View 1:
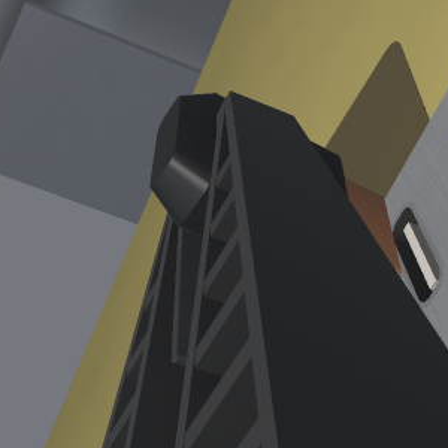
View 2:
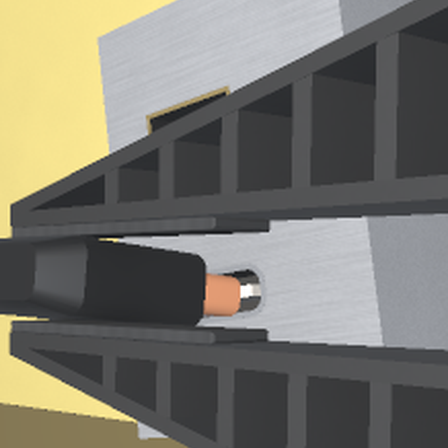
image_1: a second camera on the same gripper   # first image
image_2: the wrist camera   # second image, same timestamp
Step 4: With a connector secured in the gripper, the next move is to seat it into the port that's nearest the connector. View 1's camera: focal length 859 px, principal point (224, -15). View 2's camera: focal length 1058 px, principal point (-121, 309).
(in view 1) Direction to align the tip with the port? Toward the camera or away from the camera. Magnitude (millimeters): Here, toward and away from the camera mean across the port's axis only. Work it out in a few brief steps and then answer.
View 1: tip at (382, 245), port at (414, 252)
View 2: tip at (189, 296), port at (207, 297)
Let g be the gap along the axis, d the offset away from view 1's camera, and s the offset downward in view 1
s ≈ 0.9 mm
In view 1 it looks 5.5 mm out along the axis: 0.88 g + 0.47 d = 5.5
In view 2 it looks -0.2 mm across the axis (down is positive): 0.56 d + 0.83 s = -0.2
Solving: g = 7.2 mm, d = -1.7 mm
So: Away, 1.7 mm
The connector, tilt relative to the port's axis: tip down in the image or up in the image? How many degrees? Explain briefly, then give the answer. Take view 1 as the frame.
Tip at (382, 245)
30 mm back along its center line: (233, 172)
If it were straight, that would be at (226, 185)
The difference has a component of 14.7 px up in the image
At about 6.12 px/mm, that's 14.7 / 6.12 = 2.4 mm
Its back end leans asin(2.4 / 30) = 5° that way, so its tip points down in the image
So: Down, 5°
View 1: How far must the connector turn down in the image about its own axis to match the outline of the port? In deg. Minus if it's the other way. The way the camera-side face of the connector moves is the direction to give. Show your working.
Across its tip, its midline runs from (371, 257) to (393, 232)
Matched to the port, that would run from (371, 259) to (392, 230)
So it's rolled about 9° down in the image
So: -9
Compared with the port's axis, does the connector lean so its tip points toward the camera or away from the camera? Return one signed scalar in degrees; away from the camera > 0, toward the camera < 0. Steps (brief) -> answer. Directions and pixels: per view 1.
Tip at (382, 245)
30 mm back along its center line: (233, 172)
If it were straight, that would be at (226, 185)
The difference has a component of 2.1 px toward the camera
At about 1.59 px/mm, that's 2.1 / 1.59 = 1.3 mm
Its back end leans asin(1.3 / 30) = 2° that way, so its tip points away from the camera
So: +2
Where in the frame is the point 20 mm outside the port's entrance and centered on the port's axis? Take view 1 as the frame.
(314, 213)
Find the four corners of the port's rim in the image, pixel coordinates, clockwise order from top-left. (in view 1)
(407, 202), (443, 275), (422, 308), (390, 232)
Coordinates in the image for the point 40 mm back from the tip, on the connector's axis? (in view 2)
(9, 273)
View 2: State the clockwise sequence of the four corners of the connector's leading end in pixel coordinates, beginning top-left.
(143, 276), (242, 276), (239, 317), (140, 313)
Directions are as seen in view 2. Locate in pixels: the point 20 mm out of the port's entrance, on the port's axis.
(128, 297)
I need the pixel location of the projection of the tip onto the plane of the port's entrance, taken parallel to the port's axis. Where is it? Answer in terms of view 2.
(216, 295)
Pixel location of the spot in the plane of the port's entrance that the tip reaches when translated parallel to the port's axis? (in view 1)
(417, 258)
